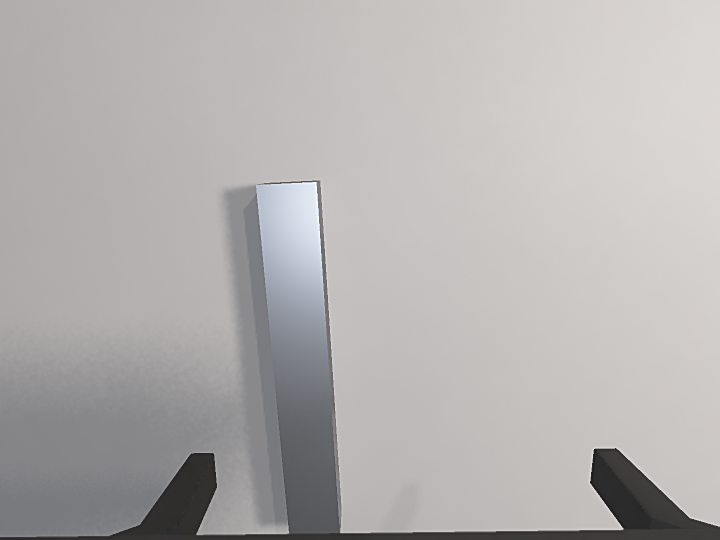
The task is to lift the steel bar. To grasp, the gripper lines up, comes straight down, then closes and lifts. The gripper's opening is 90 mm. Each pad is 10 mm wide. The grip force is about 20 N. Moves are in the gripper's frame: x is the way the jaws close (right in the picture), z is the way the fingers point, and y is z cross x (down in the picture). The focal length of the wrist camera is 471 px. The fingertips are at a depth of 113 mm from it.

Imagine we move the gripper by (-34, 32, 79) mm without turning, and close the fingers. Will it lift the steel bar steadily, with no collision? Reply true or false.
true

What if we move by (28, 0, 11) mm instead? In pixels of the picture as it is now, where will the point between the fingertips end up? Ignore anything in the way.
(506, 440)

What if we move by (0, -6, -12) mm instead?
(409, 477)

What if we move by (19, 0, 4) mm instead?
(478, 458)

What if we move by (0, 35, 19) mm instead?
(396, 532)

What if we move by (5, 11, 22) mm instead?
(414, 454)

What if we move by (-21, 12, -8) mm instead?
(315, 536)

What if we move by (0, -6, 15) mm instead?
(398, 412)
